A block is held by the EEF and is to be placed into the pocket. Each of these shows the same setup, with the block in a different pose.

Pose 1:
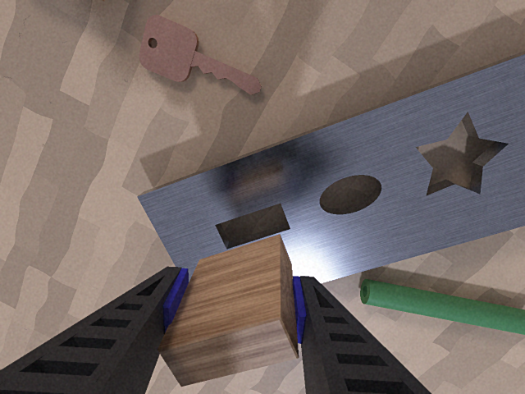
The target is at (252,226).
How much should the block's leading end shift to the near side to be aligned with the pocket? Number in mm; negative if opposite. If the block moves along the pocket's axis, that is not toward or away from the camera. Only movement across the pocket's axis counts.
-0.2

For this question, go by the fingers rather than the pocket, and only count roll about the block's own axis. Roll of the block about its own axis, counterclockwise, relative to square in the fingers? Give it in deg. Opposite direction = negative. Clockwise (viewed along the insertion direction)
25

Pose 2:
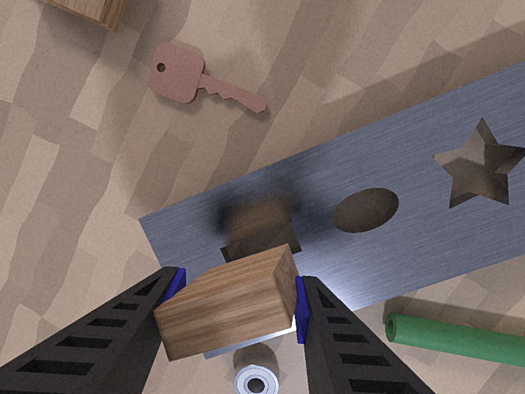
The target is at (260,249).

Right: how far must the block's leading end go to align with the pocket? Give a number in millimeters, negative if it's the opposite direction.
0.4

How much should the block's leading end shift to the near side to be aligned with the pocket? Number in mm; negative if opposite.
3.3

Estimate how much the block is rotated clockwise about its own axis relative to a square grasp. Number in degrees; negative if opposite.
-24

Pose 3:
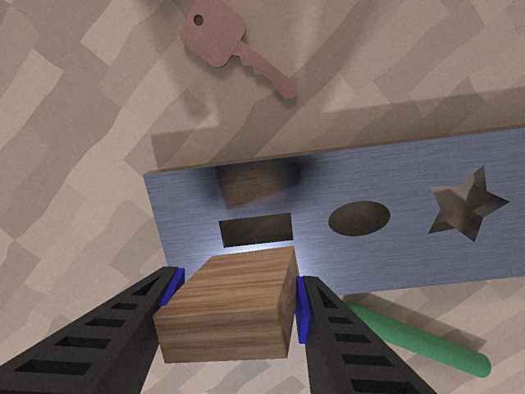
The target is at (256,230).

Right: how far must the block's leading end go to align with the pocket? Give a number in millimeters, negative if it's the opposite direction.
-0.6

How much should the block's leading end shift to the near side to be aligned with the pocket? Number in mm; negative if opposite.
2.5

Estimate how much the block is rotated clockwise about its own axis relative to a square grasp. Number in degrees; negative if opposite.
-16

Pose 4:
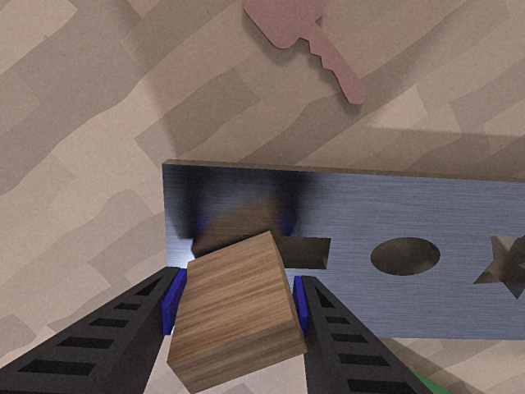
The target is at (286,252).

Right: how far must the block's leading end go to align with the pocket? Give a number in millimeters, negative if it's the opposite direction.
19.1

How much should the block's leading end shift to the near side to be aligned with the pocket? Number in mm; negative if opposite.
1.0

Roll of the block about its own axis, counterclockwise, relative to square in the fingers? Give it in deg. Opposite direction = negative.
24
